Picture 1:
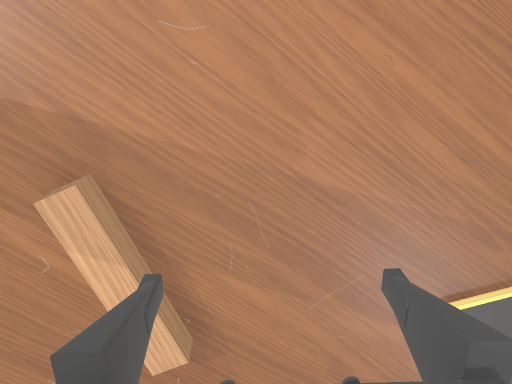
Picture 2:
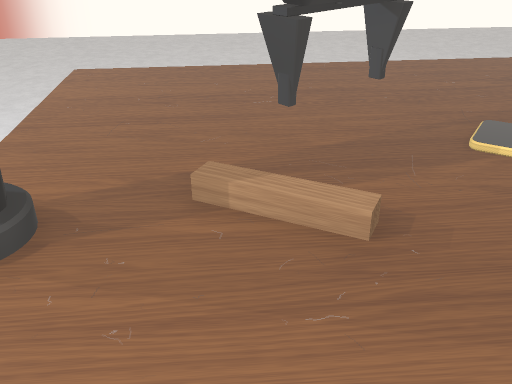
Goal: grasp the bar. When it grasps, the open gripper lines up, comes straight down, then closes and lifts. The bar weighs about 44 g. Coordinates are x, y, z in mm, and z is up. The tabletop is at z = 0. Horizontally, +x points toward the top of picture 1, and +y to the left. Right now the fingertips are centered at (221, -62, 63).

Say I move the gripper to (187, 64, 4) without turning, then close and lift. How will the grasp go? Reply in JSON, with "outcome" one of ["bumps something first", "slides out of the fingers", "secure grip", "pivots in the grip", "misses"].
{"outcome": "bumps something first"}

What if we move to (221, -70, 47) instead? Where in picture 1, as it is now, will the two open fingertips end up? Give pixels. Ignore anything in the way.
(185, 265) and (385, 261)

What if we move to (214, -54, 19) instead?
(166, 250) and (340, 247)

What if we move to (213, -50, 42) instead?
(150, 274) and (344, 270)
